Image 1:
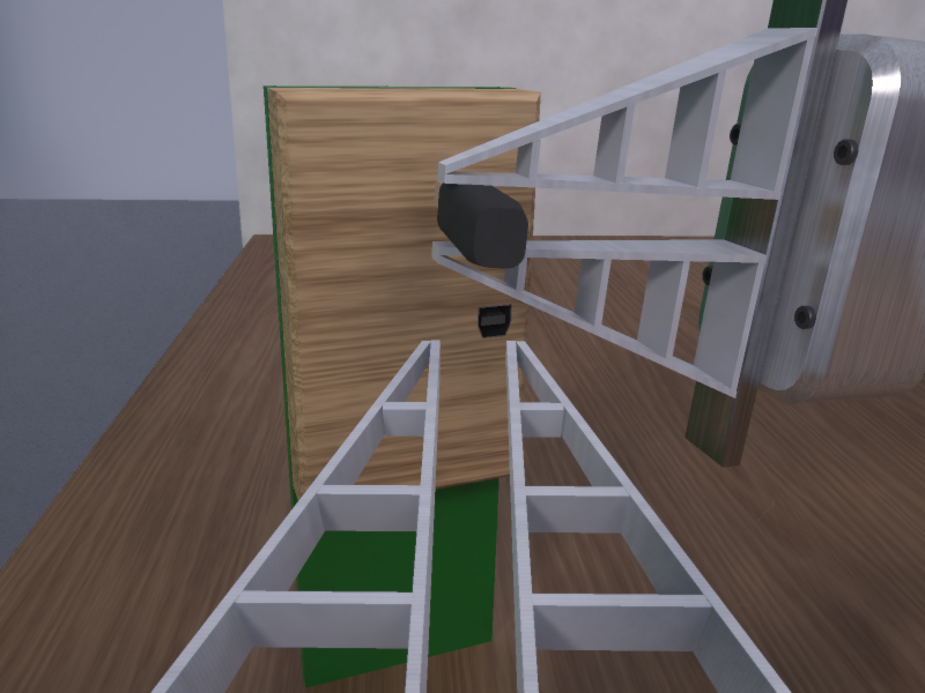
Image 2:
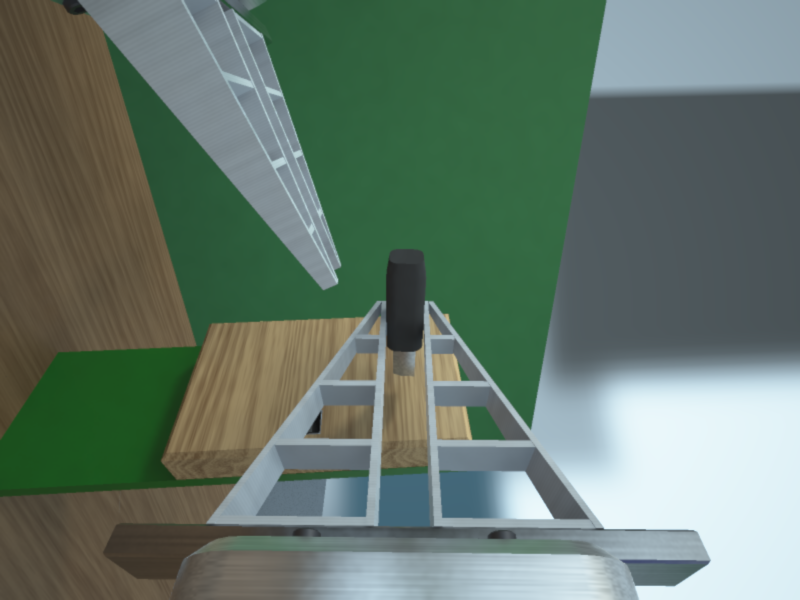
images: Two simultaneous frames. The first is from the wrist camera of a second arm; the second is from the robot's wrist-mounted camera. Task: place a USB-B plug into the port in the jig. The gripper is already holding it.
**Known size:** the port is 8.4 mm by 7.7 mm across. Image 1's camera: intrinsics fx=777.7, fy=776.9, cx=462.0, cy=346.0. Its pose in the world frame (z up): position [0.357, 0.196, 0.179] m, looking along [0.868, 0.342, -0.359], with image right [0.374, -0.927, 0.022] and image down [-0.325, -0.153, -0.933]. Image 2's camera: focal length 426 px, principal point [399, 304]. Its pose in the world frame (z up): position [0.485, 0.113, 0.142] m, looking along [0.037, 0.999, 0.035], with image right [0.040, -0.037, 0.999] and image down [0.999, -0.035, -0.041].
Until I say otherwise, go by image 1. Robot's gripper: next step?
Swing the USB-B plug's rear end 9.4° to the right, pivoting on its tip. Twist it 3.8° anticlockwise, as seen from its rear end. Shift the USB-B plug 13.8 mm to the right and 33.0 mm toward the bottom of the picture. Then push it straight in.
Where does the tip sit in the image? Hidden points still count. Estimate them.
[452, 197]
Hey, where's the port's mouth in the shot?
[494, 321]
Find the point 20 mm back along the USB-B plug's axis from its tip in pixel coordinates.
[471, 212]
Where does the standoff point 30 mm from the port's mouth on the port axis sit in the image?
[548, 365]
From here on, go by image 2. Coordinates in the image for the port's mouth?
[309, 422]
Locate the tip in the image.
[403, 368]
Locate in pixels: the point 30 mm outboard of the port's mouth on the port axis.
[292, 368]
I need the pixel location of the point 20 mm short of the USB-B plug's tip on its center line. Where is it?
[404, 323]
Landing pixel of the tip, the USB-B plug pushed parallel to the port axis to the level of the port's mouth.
[403, 381]
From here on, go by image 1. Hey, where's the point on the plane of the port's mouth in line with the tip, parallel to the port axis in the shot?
[440, 190]
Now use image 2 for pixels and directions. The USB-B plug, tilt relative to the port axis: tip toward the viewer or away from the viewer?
toward
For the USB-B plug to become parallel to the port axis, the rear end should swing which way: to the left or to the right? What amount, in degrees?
2.7° left
